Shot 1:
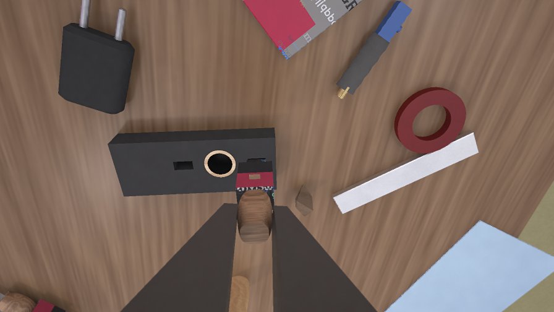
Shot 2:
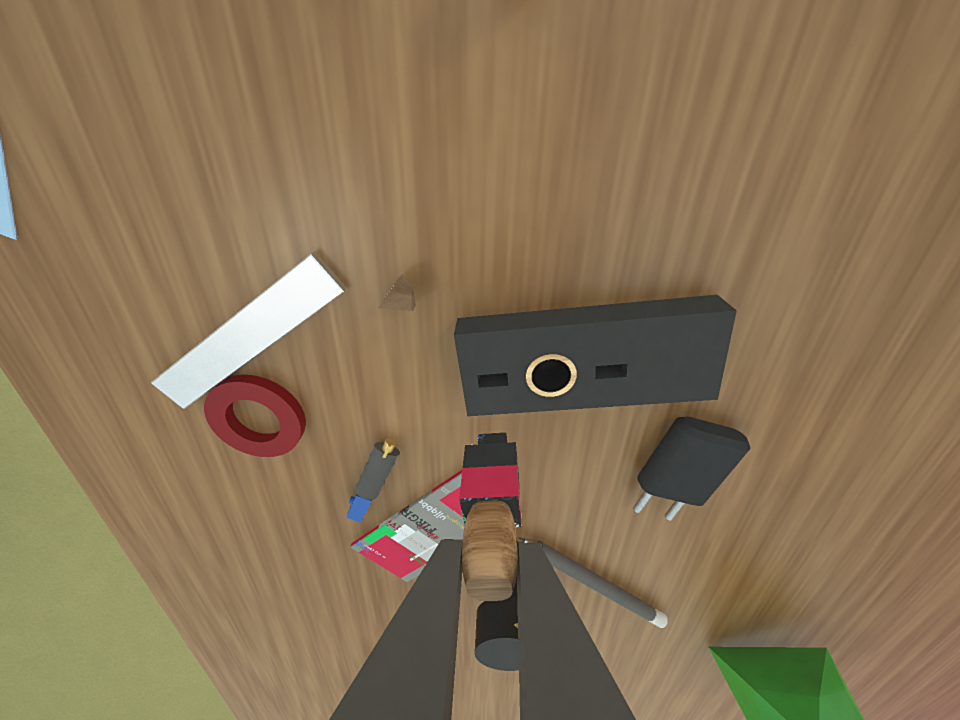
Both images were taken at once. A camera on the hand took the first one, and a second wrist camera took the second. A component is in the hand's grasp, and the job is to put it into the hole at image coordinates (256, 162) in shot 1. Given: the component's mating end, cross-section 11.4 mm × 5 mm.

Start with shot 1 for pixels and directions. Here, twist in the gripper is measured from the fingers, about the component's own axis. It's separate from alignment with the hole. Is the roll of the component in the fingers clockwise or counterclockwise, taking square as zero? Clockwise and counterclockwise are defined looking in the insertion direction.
Counterclockwise
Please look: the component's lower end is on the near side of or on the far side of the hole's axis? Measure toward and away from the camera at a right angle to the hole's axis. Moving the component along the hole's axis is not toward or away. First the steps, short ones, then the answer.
Shot 1: leading end at (256,162), hole at (256,162)
Shot 2: leading end at (492,437), hole at (492,380)
Let g be the gap along the axis, d the offset away from shot 1's camera, and s the offset to the right in shot 1
s ≈ 0.0 mm
In shot 1 it looks 0.1 mm out along the axis: 0.5 g + 0.87 d = 0.1
In shot 2 it looks 23.0 mm out along the axis: 0.55 g - 0.84 d + 0.05 s = 23.0
Solving: g = 22.4 mm, d = -12.7 mm
Answer: Near side
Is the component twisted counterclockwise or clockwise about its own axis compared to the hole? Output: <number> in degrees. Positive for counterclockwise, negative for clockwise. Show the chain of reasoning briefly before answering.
Across its leading end, its midline runs from (247,163) to (265,162)
Matched to the hole, that would run from (247,163) to (265,162)
So it's rolled about 0°
Answer: 0
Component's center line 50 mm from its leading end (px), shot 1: (255,215)
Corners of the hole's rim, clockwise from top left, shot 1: (246,158), (265,158), (265,166), (247,167)
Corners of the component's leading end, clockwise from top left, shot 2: (478,434), (505,432), (506,441), (480,443)
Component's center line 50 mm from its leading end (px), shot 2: (490,549)
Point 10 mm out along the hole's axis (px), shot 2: (492,393)
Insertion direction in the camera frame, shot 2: [0.05, -0.51, 0.86]
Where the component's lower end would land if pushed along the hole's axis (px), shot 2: (493,404)
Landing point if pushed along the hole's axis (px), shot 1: (256,146)
